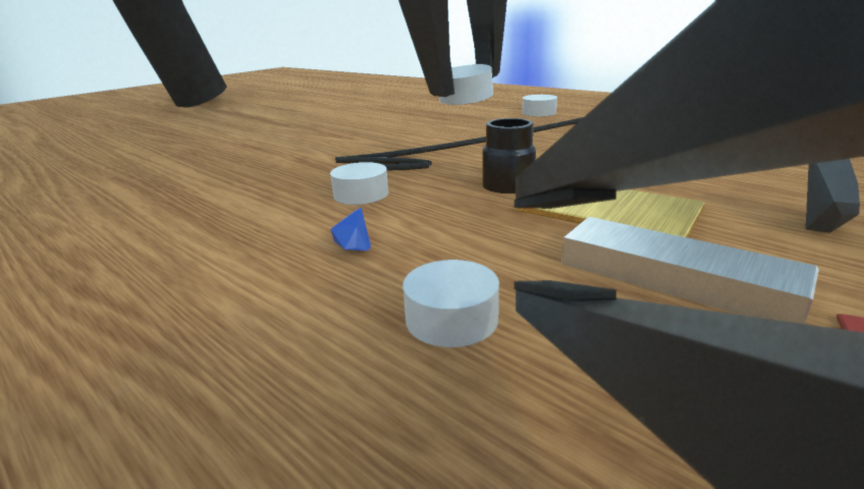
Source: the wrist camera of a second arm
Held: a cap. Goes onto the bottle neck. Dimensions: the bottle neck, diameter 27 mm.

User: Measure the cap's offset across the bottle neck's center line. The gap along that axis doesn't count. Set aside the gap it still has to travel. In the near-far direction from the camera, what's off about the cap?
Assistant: It's too far from the camera.

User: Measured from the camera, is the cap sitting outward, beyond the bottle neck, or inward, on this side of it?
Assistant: Outward

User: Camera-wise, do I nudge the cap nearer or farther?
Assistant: nearer

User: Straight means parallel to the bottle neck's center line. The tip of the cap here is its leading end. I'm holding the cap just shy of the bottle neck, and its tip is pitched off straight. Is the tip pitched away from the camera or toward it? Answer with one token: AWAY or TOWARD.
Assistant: AWAY

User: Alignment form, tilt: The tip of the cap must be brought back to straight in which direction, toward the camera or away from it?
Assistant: The tip must be brought back 5.3° toward the camera.

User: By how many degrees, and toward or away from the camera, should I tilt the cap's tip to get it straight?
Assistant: 5.3 degrees, toward the camera.

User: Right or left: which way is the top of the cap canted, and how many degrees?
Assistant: Left, 5.1 degrees

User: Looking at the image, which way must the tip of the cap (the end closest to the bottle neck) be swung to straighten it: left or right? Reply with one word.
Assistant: left

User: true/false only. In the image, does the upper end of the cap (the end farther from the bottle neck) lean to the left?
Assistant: true

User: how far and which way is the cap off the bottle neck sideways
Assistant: 25.4 mm left

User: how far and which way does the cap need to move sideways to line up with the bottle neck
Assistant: 25.4 mm right
